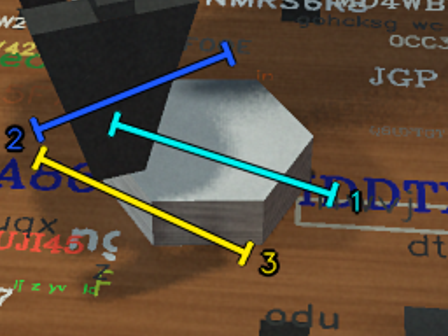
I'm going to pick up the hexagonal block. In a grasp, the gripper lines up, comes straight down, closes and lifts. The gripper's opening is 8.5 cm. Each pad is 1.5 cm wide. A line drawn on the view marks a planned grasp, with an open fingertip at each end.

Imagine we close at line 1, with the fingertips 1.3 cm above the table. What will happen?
It's held firmly, and lifts cleanly.
